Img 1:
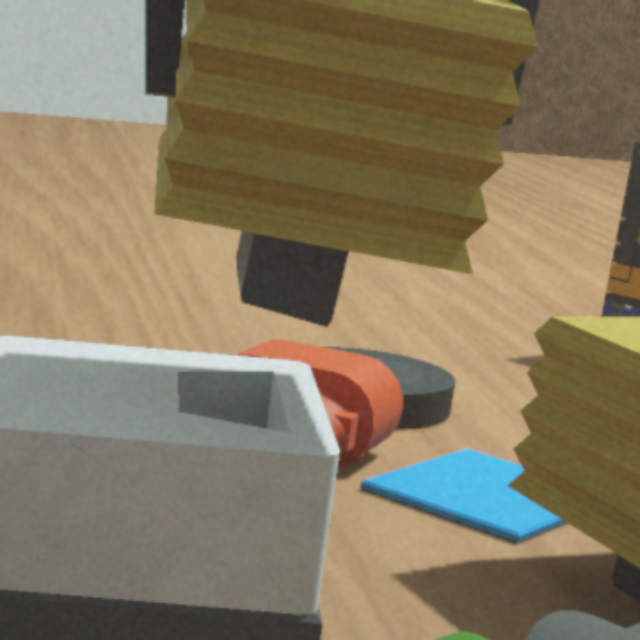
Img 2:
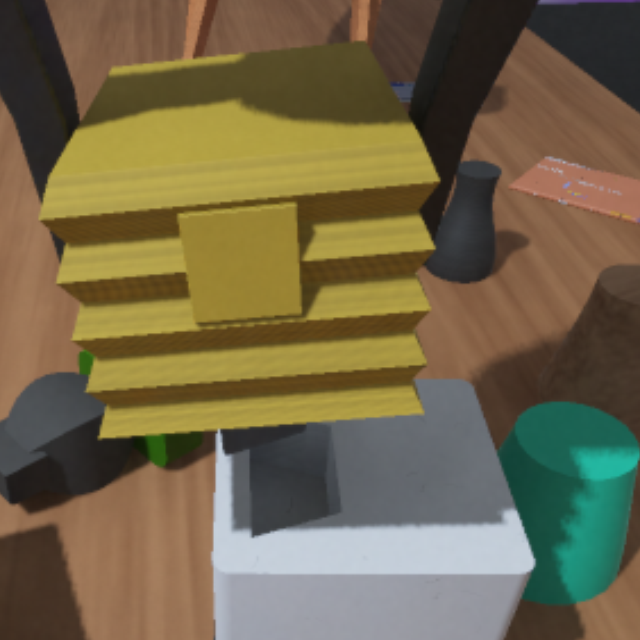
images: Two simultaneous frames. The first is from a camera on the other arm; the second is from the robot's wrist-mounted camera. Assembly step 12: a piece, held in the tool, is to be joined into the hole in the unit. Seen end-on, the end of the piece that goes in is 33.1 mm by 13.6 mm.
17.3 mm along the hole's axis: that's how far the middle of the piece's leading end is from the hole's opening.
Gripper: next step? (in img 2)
Swing the piece's upper end 5.9° to the right and 3.6° nearer to the camera, pivoting on its leading end. Move the piece 5.9 mm to the right and 1.5 mm further from the camera. Then slide it straight in.
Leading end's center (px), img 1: (278, 291)
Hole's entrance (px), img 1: (229, 395)
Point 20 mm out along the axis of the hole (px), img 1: (243, 272)
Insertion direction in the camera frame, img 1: [-0.09, 0.93, 0.35]
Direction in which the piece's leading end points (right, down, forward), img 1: [-0.18, 0.89, 0.41]
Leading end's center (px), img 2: (264, 399)
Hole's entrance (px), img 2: (293, 466)
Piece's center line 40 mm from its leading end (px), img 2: (242, 167)
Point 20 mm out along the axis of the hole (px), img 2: (298, 383)
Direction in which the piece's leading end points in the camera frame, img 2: [0.09, 0.75, 0.65]
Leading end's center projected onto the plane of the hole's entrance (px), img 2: (262, 470)
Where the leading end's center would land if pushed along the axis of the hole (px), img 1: (266, 396)

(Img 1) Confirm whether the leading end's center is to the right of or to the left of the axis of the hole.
Right

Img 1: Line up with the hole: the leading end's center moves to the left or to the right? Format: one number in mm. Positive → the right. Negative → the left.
-5.8
